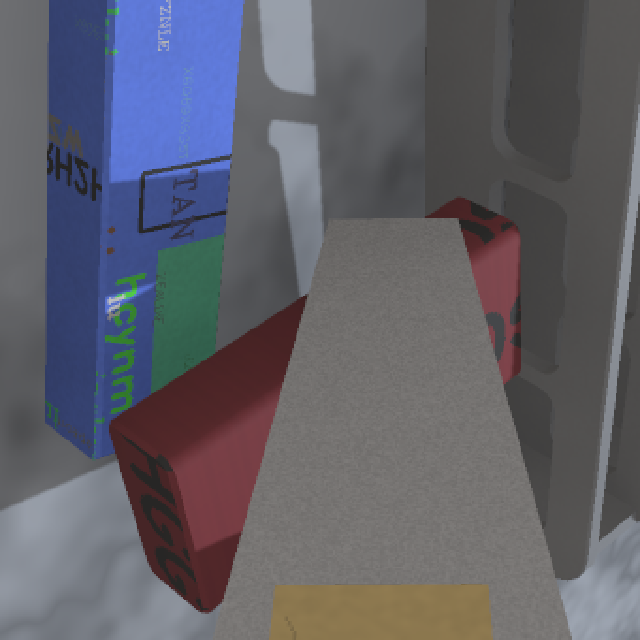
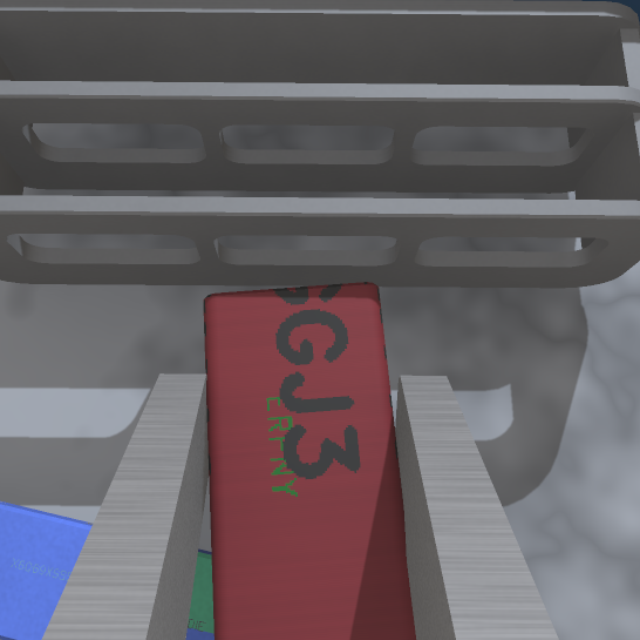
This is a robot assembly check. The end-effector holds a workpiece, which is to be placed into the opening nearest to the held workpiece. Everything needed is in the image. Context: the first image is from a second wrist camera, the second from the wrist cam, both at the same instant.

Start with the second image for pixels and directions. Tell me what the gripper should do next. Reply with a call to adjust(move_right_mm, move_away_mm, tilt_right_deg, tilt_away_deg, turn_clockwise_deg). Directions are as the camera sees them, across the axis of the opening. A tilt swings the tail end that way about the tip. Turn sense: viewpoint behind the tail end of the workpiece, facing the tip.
adjust(2.5, -0.1, -5, 0, 0)
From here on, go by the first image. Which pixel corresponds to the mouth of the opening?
(524, 279)
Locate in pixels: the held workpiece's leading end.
(490, 286)
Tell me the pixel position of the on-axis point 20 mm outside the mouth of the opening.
(430, 337)
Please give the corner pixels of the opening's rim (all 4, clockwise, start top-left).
(490, 172), (572, 208), (558, 381), (483, 341)
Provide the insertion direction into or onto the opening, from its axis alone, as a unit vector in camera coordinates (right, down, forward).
[0.70, -0.44, 0.56]
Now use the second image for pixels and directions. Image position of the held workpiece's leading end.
(291, 297)
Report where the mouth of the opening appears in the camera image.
(307, 251)
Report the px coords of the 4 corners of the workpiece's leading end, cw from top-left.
(205, 293), (375, 281), (369, 300), (213, 312)
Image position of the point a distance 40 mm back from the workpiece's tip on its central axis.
(311, 570)
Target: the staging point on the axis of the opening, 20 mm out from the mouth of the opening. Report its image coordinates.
(306, 374)
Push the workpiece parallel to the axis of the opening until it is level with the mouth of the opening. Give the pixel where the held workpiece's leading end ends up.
(292, 251)
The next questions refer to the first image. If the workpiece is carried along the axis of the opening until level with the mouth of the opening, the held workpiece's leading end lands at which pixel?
(525, 264)
